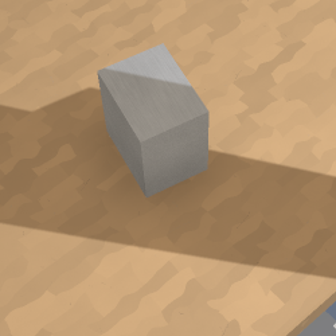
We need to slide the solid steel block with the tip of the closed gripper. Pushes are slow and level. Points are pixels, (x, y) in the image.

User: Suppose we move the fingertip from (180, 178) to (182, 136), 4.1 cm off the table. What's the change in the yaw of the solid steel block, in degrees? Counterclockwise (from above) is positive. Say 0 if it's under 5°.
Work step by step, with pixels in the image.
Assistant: In the image, it goes mostly up.
The center of mass is at (154, 122).
The push's line passes right of the center of mass.
Pushing up, right of the center of mass, turns it counterclockwise.
Answer: 11
